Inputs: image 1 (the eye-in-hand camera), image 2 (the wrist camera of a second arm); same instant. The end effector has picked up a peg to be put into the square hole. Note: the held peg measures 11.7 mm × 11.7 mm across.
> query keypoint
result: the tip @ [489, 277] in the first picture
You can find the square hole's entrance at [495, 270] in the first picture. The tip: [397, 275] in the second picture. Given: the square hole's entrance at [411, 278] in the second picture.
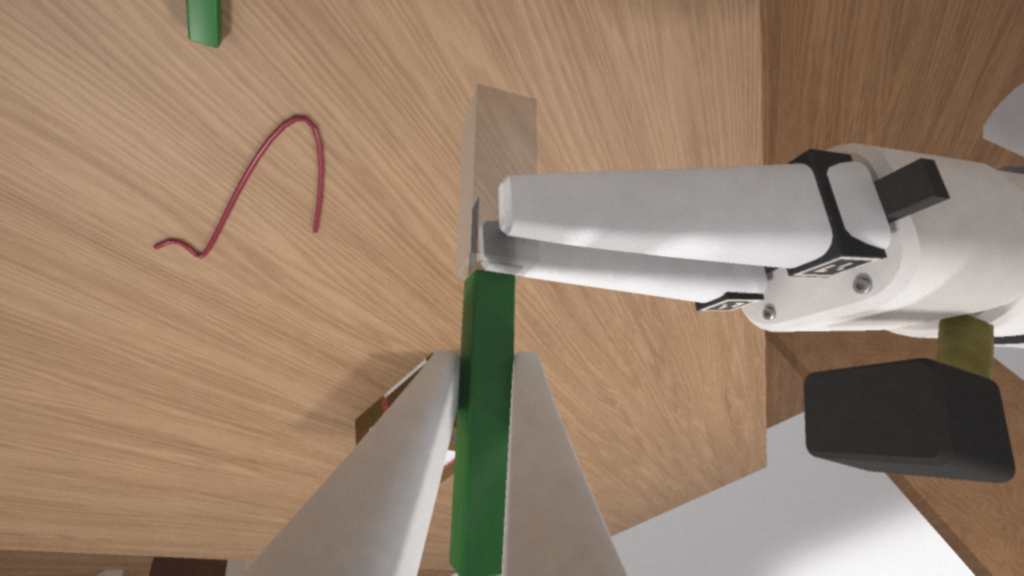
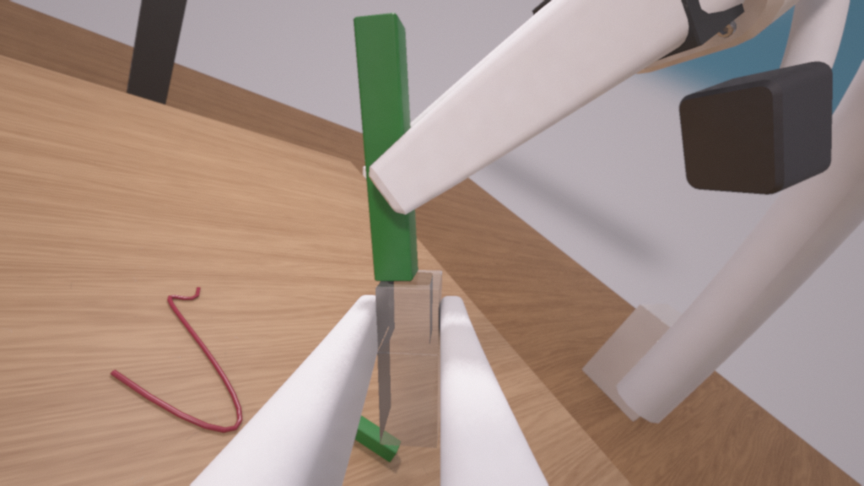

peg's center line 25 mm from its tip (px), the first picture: [486, 367]
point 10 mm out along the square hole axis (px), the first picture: [494, 306]
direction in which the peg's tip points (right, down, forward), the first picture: [0.02, -0.96, 0.28]
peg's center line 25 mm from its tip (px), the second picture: [391, 195]
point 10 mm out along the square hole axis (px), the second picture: [410, 246]
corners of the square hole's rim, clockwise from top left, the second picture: [394, 271], [433, 272], [429, 285], [386, 284]
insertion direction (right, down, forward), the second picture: [0.00, 0.98, 0.22]
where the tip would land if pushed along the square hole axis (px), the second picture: [397, 277]
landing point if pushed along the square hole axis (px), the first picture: [489, 276]

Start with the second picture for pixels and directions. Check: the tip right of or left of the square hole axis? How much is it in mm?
4 mm left

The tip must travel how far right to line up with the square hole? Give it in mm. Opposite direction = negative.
4

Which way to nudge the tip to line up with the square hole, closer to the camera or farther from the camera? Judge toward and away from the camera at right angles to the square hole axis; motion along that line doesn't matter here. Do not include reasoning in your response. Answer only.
closer

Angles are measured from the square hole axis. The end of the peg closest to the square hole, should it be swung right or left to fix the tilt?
It should be swung left.

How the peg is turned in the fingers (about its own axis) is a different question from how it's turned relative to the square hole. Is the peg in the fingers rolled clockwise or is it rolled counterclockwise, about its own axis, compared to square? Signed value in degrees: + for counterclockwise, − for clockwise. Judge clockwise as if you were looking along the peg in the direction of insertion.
-24

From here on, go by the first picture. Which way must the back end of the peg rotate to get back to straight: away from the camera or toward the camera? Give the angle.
Toward the camera, 3°
